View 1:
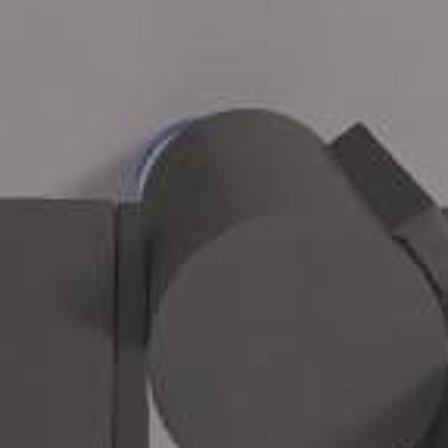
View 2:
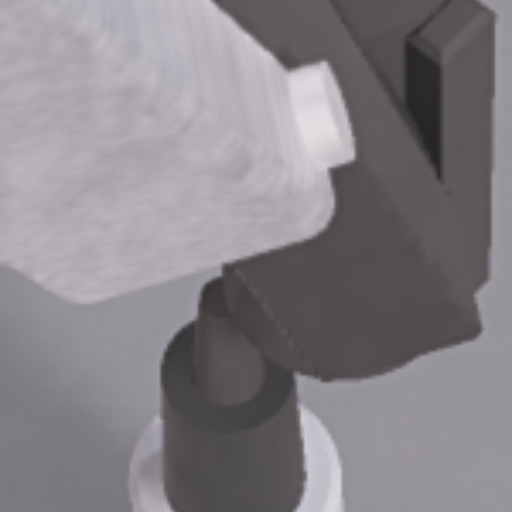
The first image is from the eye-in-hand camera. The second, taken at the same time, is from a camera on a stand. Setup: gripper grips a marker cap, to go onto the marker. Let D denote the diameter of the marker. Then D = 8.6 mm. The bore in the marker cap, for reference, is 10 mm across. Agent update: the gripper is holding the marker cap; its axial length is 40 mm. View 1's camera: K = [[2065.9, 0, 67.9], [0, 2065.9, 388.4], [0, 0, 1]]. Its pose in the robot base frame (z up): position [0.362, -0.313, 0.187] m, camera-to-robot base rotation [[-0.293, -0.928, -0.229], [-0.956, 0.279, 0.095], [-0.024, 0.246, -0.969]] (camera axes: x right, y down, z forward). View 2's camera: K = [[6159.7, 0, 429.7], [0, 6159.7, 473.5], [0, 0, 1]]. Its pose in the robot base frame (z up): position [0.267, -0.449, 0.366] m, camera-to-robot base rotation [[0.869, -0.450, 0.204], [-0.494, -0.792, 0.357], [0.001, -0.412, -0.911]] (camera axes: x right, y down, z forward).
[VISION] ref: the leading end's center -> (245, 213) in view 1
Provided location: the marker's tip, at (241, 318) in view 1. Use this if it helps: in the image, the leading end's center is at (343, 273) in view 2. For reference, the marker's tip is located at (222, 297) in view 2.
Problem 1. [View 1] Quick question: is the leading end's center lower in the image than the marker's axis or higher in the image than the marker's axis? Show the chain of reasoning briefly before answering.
Leading end at (245, 213), marker at (241, 318)
Gap along the axis ≈ 0.1 mm
Pushed straight on, it lands at (245, 213)
Its miss has a component of 105.3 px toward the top of the picture
Scale that way ≈ 15.28 px/mm
Offset = 105.3 / 15.28 = 6.9 mm
=> Higher
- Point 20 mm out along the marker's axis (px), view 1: (261, 395)
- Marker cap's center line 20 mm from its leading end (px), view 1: (267, 274)
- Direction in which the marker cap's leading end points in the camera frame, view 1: [0.02, -0.25, 0.97]
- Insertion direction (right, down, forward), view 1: [0.02, -0.25, 0.97]
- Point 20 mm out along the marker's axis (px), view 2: (211, 132)
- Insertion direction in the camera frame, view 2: [0.00, 0.41, 0.91]
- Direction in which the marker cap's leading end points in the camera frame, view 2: [0.00, 0.41, 0.91]
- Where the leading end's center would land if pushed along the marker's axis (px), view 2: (343, 275)

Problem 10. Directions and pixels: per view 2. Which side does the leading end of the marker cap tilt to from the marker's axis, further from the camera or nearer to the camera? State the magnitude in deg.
0 degrees
